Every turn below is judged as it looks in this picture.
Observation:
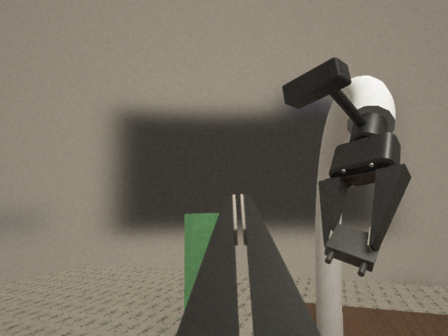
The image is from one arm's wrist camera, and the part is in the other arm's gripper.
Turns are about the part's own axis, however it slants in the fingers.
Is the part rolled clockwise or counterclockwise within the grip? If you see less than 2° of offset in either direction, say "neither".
clockwise
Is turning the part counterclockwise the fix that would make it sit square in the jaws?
yes
